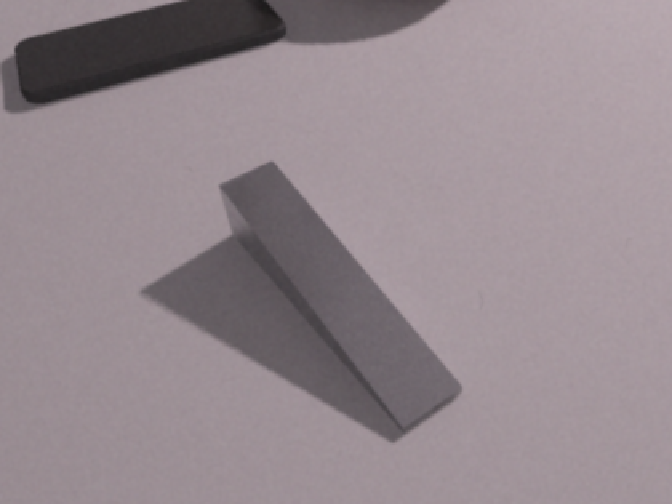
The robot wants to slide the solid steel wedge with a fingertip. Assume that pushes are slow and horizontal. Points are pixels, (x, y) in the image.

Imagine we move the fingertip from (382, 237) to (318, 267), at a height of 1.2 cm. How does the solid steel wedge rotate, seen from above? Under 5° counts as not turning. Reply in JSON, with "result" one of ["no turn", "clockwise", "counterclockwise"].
{"result": "clockwise"}
